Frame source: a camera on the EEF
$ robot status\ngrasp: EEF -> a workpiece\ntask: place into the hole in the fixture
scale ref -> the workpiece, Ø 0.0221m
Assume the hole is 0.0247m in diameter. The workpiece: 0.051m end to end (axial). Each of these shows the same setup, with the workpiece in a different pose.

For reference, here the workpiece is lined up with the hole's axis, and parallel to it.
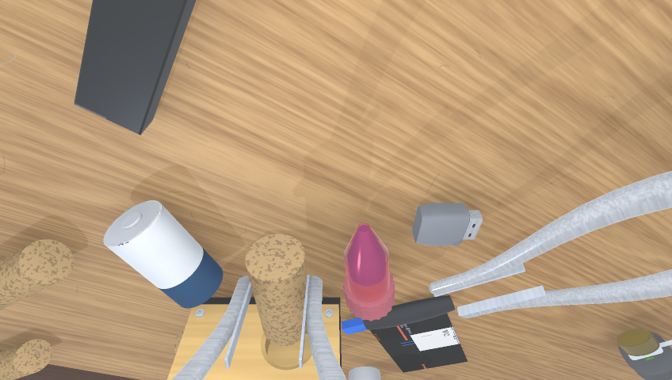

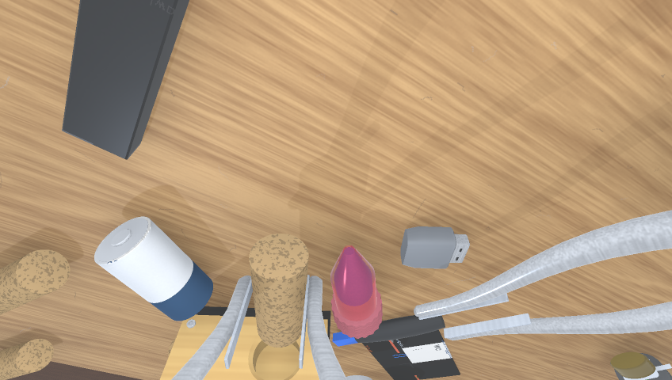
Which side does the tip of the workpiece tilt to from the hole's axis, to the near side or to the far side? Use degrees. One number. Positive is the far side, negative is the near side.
-1
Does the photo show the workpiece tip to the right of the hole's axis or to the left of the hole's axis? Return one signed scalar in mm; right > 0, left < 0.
5.3
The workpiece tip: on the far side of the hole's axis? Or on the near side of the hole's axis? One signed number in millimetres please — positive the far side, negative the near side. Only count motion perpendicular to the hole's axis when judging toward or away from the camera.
1.7
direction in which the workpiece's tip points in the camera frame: [-0.09, 0.77, 0.63]

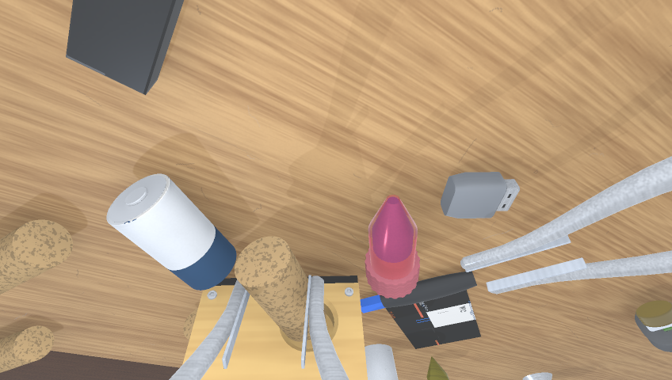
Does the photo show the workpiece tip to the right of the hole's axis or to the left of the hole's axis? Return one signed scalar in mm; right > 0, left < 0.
-2.2
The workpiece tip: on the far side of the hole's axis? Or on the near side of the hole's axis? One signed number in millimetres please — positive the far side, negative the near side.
0.4
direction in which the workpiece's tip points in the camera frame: [0.24, 0.69, 0.68]

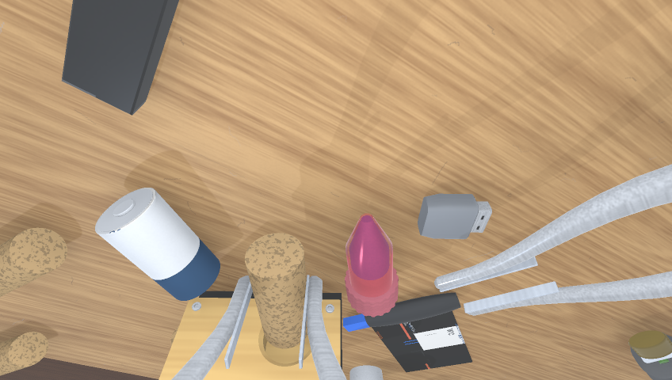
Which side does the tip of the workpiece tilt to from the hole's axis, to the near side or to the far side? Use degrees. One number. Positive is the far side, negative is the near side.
-3
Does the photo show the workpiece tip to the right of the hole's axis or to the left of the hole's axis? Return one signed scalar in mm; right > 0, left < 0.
0.4
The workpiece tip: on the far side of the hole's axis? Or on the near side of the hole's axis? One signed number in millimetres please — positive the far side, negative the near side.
-0.1
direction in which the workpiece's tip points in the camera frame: [0.00, 0.78, 0.62]

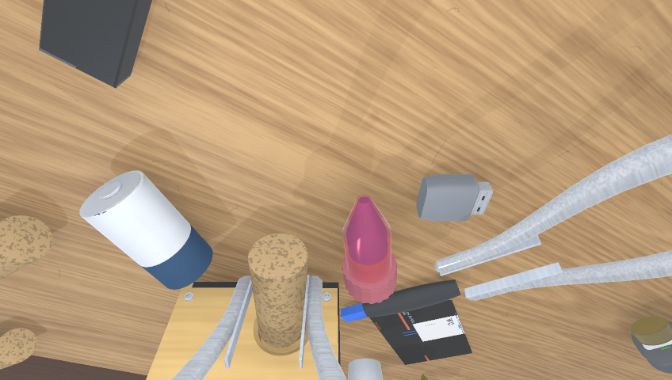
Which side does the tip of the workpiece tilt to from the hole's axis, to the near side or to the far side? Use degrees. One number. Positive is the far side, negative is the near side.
-1
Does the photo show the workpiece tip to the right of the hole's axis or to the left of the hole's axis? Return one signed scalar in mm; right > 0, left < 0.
-0.6
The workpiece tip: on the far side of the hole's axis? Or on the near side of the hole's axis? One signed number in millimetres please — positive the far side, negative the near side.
-0.4
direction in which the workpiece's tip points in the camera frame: [-0.07, 0.77, 0.63]

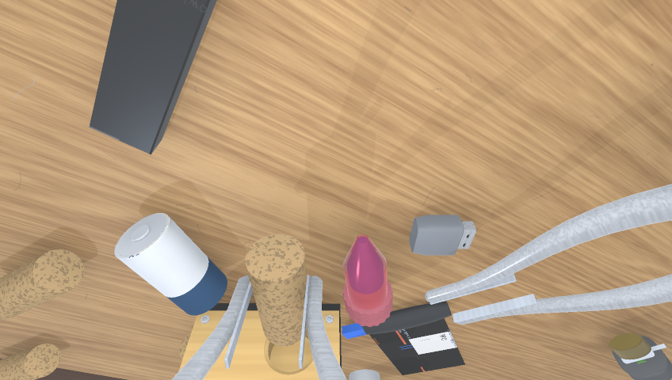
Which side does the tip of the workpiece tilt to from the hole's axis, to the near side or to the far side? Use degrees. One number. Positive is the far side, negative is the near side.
0
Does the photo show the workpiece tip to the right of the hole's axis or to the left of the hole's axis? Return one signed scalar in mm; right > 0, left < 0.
-0.5
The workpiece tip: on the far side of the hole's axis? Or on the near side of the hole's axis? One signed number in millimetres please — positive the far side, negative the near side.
-1.0
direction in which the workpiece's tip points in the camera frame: [-0.02, 0.75, 0.66]
